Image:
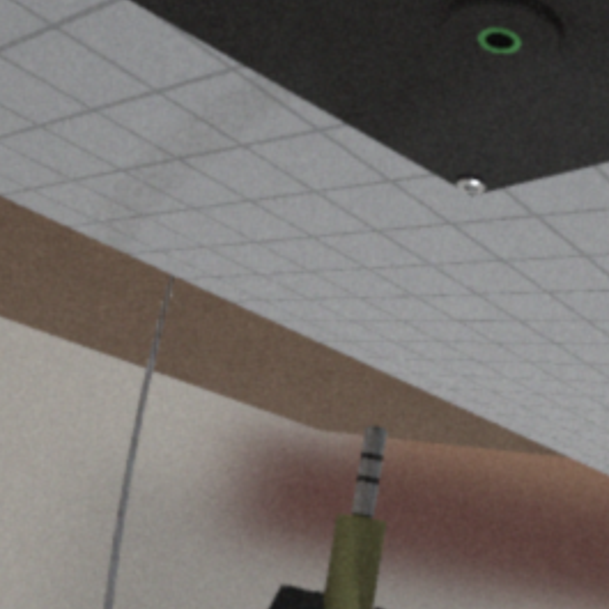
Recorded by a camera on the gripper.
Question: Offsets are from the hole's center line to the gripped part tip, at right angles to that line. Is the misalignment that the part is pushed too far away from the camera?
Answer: Yes

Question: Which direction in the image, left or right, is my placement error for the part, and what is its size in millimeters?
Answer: Left, 5.7 mm

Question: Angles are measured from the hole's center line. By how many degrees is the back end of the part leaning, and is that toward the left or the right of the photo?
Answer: 3.1°, toward the right.
